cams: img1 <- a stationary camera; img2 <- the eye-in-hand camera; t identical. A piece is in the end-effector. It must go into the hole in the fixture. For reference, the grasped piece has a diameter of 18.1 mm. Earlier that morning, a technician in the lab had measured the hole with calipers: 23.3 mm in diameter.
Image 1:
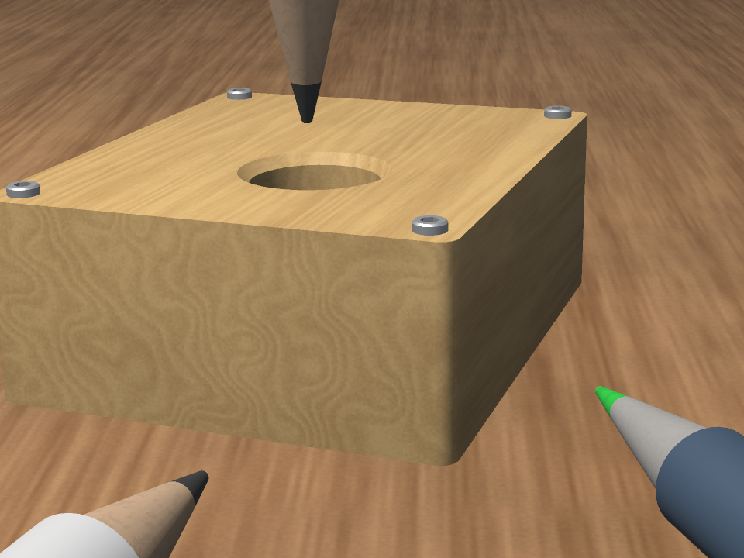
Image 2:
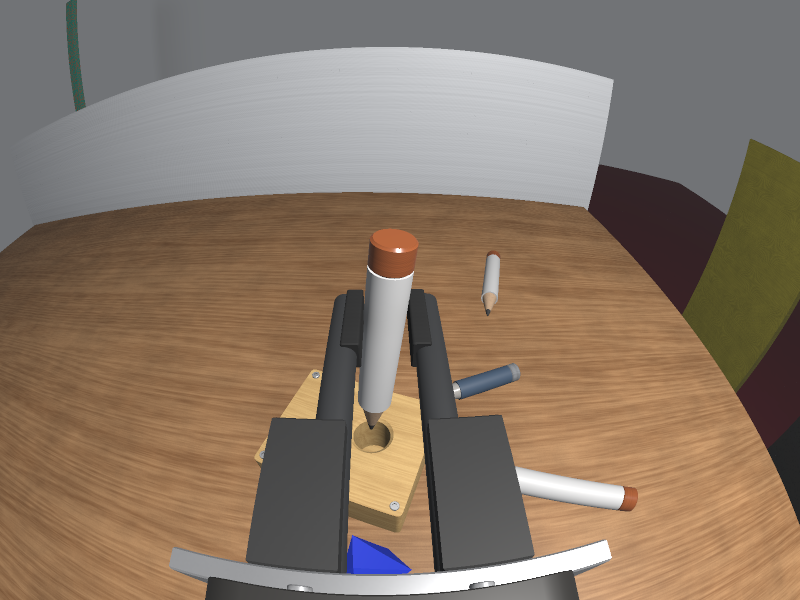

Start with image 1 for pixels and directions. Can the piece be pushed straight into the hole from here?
No. Tilt the piece's tail end 6° further from the camera, pivoting on its bottom. Then guide it straight in.
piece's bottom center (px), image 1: (307, 121)
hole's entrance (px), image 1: (314, 169)
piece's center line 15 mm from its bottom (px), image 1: (304, 37)
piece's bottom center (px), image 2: (371, 428)
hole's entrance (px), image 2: (371, 434)
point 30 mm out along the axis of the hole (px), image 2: (369, 406)
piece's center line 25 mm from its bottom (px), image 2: (374, 404)
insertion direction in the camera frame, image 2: [-0.02, 0.80, 0.60]
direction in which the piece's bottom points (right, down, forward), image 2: [-0.12, 0.80, 0.59]
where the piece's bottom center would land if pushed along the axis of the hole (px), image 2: (371, 435)
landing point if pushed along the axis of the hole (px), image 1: (308, 170)
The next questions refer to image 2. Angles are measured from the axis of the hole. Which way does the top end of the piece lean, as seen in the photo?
Right
